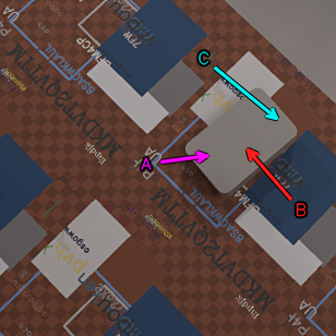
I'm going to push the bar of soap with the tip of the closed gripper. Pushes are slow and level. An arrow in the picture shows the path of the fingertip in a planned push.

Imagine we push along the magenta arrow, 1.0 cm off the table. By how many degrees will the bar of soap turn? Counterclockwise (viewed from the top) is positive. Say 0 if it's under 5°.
0
